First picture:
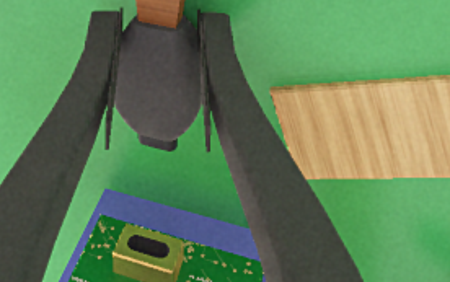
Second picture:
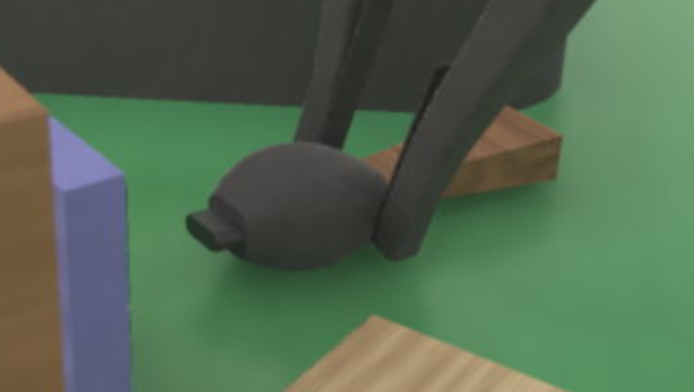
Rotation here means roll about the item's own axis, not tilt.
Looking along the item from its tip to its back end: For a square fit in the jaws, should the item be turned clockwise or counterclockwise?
clockwise
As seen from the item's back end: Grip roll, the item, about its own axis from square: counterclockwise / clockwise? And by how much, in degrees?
18 degrees clockwise
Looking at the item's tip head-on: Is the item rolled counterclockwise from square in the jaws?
yes
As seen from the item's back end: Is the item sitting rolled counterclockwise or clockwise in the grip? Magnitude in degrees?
18 degrees clockwise
